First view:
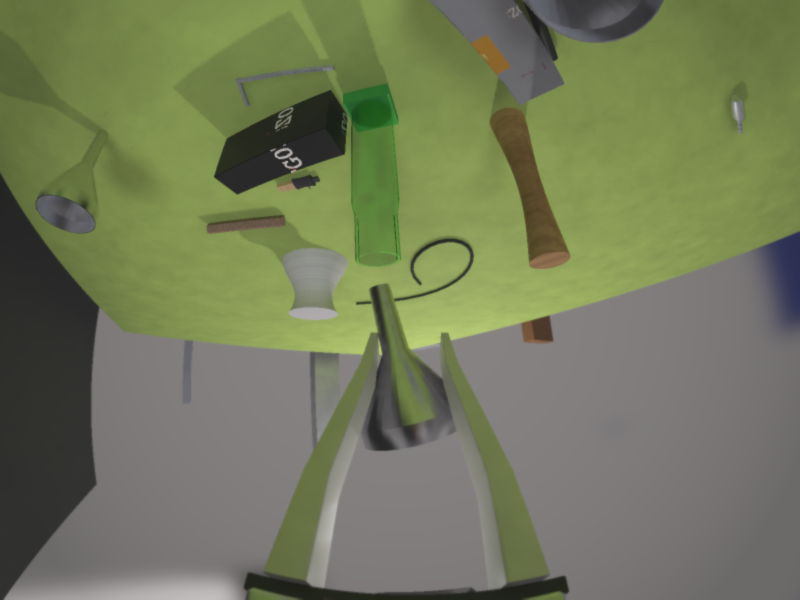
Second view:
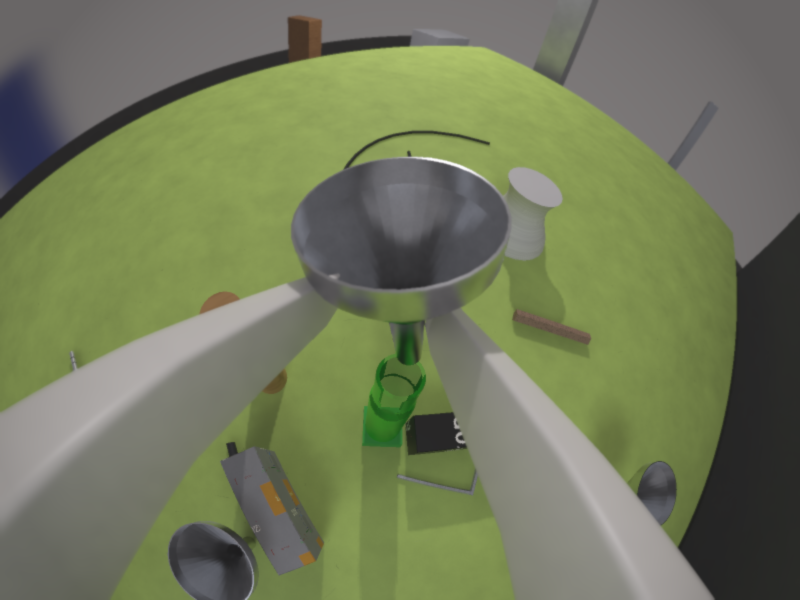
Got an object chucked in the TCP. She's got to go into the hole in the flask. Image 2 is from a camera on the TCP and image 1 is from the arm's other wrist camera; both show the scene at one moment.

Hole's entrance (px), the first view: (378, 259)
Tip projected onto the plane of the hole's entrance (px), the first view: (377, 263)
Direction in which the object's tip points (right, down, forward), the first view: [-0.25, -0.95, 0.20]
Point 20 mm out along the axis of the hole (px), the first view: (380, 296)
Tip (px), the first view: (379, 287)
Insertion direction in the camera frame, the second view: [-0.13, 0.58, 0.81]
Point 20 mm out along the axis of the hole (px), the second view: (407, 358)
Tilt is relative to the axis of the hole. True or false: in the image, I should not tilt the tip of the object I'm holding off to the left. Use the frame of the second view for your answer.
False
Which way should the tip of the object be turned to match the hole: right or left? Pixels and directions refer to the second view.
Left
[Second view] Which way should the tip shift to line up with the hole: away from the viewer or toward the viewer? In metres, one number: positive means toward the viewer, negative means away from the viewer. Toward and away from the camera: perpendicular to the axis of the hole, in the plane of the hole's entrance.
0.006
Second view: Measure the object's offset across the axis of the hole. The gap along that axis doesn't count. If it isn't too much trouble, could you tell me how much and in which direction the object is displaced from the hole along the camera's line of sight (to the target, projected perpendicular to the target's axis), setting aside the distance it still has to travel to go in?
6 mm away from the camera
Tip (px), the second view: (409, 354)
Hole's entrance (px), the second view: (401, 376)
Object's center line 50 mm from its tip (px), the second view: (404, 281)
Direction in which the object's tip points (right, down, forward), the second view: [0.05, 0.61, 0.79]
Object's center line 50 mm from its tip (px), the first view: (402, 378)
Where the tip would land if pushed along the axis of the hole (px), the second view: (404, 366)
